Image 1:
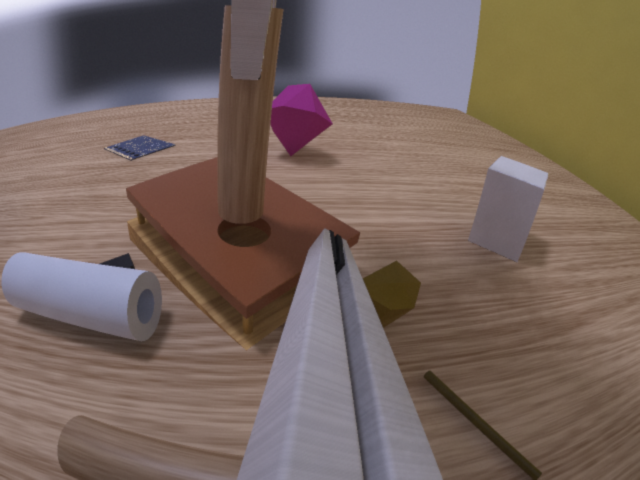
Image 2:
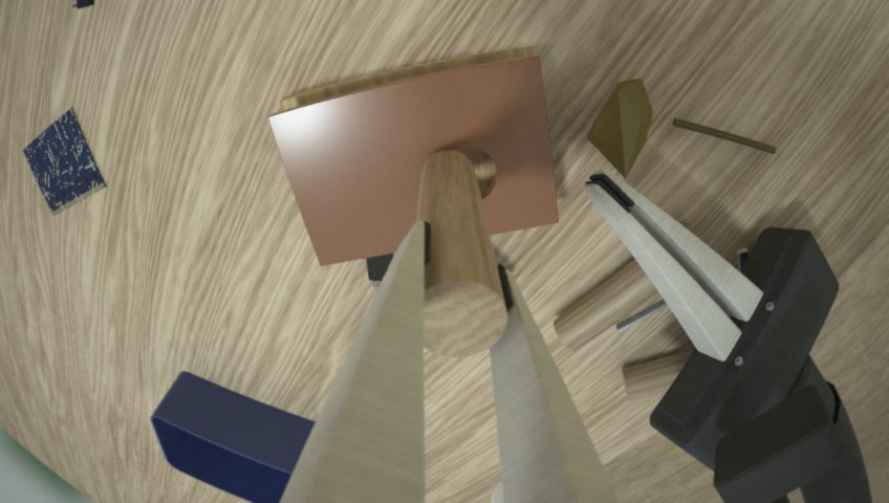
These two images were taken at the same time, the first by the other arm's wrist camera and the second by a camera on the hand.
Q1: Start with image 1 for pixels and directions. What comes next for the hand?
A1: Shift the grasped part 2.2 mm right and 8.9 mm toward the camera. Then push it straight in.
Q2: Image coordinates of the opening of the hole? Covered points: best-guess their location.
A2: (244, 229)
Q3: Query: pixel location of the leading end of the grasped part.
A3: (240, 210)
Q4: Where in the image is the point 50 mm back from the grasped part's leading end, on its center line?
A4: (244, 121)
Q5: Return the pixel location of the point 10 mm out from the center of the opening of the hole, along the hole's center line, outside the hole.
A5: (244, 214)
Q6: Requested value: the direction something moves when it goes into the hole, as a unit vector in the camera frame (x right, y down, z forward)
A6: [-0.15, 0.79, 0.60]
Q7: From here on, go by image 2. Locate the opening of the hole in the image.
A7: (466, 176)
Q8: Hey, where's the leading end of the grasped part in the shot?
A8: (448, 176)
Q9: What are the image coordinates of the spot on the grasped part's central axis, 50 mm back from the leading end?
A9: (451, 225)
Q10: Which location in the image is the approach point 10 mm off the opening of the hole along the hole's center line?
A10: (468, 183)
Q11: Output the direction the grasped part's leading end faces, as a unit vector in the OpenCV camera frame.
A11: [-0.02, -0.50, 0.87]
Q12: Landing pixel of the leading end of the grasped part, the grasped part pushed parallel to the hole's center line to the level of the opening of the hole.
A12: (447, 171)
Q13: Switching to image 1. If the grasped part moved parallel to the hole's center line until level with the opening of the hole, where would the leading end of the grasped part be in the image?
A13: (240, 219)
